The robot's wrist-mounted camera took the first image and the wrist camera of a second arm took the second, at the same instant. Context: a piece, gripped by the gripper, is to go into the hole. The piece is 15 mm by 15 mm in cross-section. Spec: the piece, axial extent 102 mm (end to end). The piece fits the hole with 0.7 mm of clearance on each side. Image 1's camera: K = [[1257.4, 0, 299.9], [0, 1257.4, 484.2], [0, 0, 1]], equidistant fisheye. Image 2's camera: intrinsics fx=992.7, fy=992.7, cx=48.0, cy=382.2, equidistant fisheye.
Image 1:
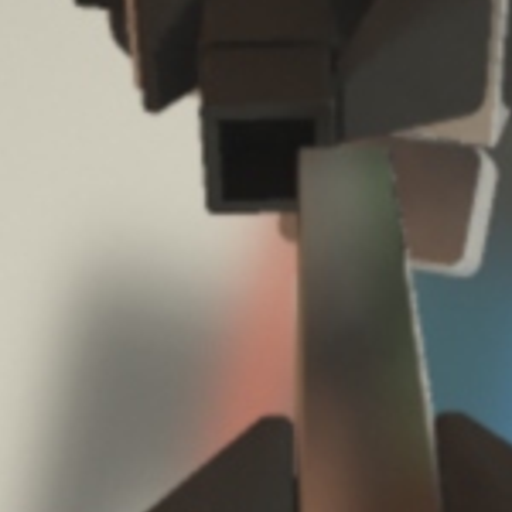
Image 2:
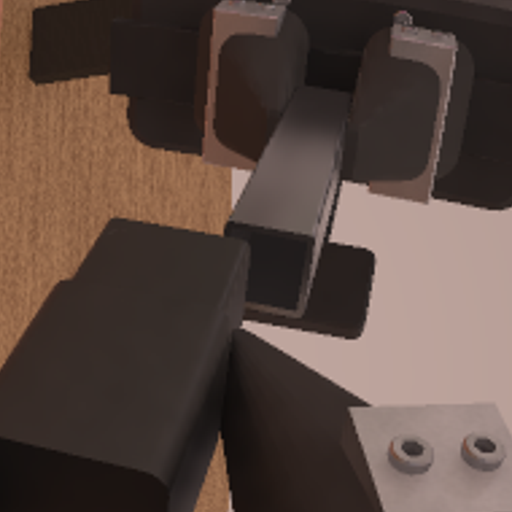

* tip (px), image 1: (344, 190)
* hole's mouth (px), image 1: (268, 160)
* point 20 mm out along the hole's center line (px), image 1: (266, 225)
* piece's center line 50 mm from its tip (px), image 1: (355, 349)
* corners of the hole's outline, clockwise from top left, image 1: (217, 119), (315, 117), (316, 199), (222, 201)
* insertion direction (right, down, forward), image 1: [-0.01, -0.71, 0.70]
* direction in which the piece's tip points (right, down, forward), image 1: [0.00, -0.61, 0.79]
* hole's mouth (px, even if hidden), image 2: (175, 288)
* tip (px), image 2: (264, 270)
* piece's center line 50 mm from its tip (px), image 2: (299, 177)
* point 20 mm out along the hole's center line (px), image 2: (203, 227)
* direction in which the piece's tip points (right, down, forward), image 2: [-0.34, 0.49, -0.81]
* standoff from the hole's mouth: 11 mm
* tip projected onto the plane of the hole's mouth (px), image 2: (252, 307)
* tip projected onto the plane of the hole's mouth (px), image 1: (341, 155)
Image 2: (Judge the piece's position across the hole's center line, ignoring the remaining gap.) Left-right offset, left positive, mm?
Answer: -12 mm
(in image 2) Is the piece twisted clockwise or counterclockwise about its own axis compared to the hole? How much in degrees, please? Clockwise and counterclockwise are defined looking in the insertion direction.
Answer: 0°
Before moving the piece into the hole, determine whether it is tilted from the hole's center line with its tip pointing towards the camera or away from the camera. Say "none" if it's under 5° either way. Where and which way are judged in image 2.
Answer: towards
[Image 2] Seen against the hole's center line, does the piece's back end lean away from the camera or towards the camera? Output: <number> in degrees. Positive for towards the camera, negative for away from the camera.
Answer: -8
